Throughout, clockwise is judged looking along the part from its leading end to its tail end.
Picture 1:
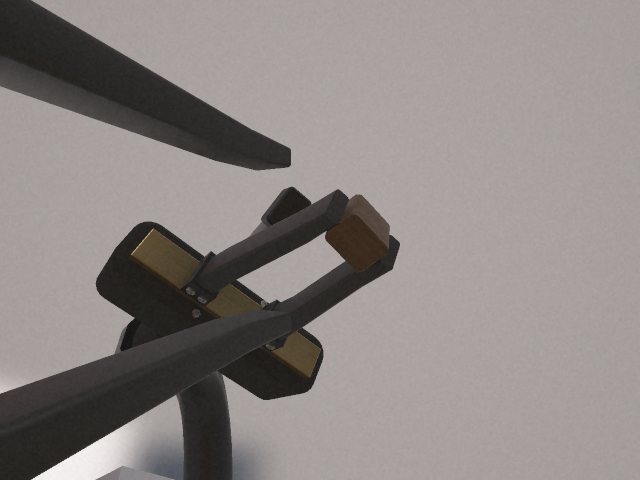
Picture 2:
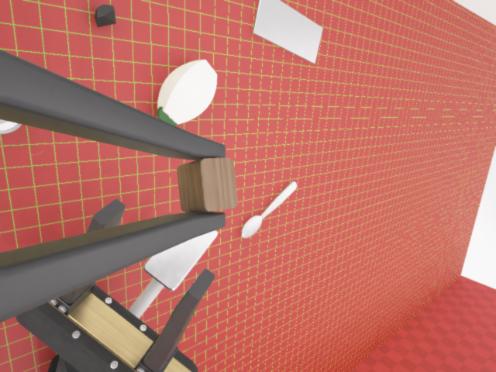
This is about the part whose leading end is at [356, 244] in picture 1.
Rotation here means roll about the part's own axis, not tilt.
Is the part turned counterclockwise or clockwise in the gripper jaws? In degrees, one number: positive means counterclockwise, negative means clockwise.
-4
